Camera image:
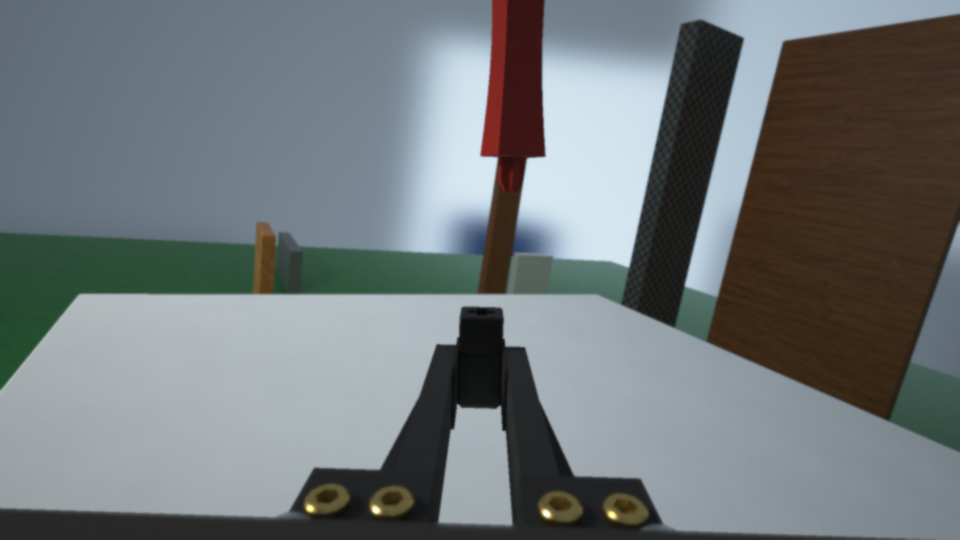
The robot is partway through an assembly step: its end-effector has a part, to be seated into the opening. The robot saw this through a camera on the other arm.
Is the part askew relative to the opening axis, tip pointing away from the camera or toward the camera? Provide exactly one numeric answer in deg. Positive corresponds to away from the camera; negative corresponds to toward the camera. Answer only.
0
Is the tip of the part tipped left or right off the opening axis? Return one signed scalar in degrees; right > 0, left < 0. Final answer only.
0
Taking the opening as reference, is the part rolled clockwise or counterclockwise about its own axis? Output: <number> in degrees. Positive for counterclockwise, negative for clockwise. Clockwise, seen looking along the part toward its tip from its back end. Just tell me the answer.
+21
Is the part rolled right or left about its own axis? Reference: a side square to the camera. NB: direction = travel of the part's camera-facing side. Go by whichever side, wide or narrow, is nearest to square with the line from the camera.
Right
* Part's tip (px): (510, 191)
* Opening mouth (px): (481, 311)
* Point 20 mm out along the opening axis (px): (484, 232)
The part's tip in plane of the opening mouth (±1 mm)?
No
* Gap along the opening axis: 30.0 mm
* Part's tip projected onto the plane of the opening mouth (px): (505, 314)
